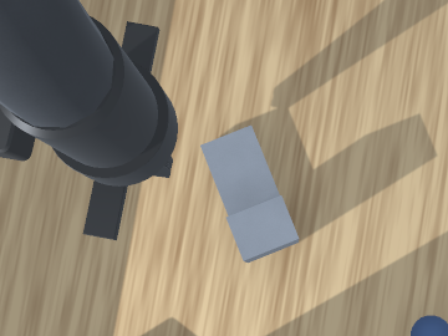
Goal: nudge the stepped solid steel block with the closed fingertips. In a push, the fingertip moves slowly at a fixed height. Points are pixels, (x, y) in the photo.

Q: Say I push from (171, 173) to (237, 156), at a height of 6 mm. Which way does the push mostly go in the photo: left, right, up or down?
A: right

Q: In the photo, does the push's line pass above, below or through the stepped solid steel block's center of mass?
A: Above it

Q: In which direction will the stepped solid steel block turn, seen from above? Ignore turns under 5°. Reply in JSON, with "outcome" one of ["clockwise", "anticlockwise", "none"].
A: {"outcome": "clockwise"}
